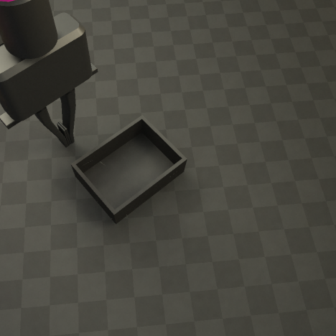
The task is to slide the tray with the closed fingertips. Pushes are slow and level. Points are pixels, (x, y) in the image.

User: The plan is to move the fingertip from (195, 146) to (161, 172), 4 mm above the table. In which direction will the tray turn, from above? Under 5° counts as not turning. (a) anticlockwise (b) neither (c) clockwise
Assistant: c
